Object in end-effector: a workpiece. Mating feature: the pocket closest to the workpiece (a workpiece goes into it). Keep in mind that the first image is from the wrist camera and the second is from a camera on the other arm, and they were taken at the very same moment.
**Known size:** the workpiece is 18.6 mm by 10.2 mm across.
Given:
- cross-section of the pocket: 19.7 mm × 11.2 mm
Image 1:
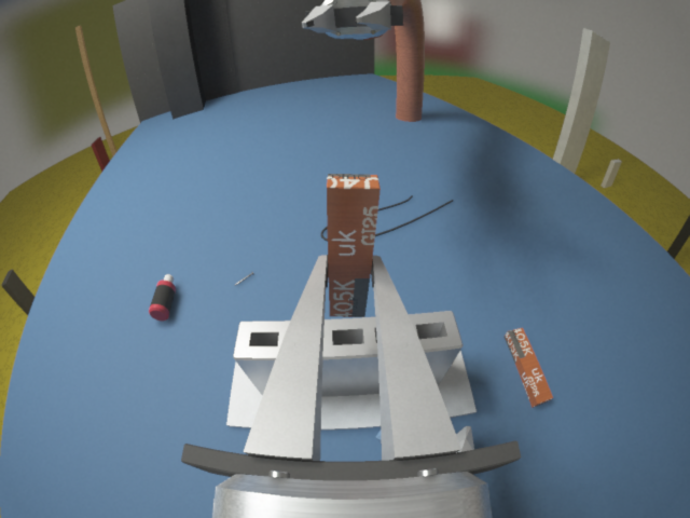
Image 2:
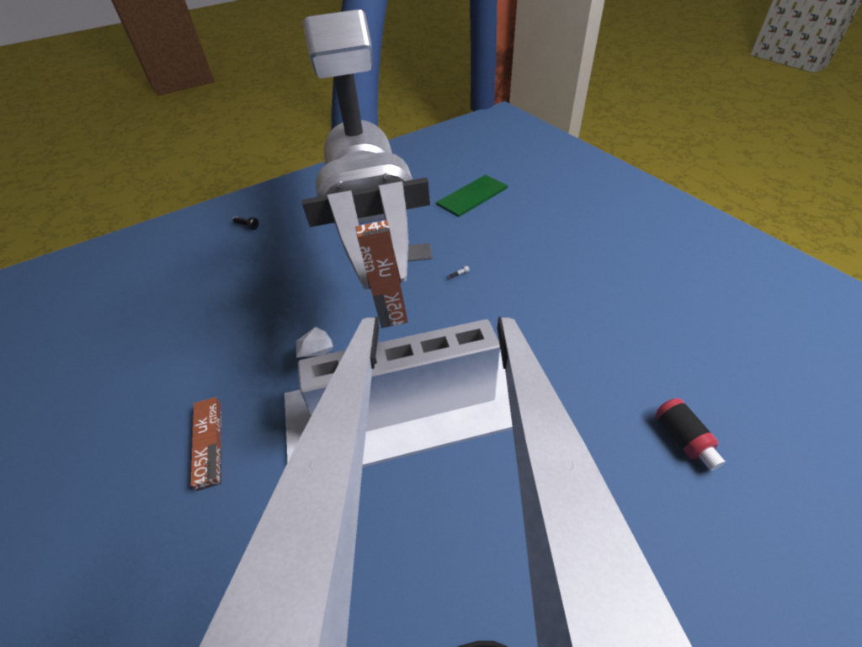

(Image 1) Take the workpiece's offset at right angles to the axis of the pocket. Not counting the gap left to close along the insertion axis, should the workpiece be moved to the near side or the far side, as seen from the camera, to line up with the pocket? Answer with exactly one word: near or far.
far
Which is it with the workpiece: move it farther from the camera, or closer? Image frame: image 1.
Move it farther from the camera, 1.8 mm.
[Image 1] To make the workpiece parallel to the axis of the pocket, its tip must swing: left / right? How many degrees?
Right, 3.0°
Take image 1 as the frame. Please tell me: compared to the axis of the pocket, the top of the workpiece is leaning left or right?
Right
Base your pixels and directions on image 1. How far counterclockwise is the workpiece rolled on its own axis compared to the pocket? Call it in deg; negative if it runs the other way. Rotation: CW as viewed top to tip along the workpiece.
-2.4
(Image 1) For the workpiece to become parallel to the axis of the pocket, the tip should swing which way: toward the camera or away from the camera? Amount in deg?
Away, 0.1°
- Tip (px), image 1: (347, 309)
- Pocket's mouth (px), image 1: (347, 336)
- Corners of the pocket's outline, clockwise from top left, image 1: (332, 330), (362, 328), (364, 343), (332, 345)
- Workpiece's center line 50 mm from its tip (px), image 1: (350, 238)
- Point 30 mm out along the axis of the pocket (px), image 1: (346, 309)
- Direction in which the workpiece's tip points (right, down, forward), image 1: [-0.02, 0.71, 0.70]
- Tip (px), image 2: (393, 320)
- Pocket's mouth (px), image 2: (399, 352)
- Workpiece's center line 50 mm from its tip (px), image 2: (380, 264)
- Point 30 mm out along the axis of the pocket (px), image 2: (394, 324)
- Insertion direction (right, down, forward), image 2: [0.05, 0.68, 0.73]
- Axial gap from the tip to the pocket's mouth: 32.1 mm
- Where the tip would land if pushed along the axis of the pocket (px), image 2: (398, 350)
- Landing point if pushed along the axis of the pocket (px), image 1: (348, 339)
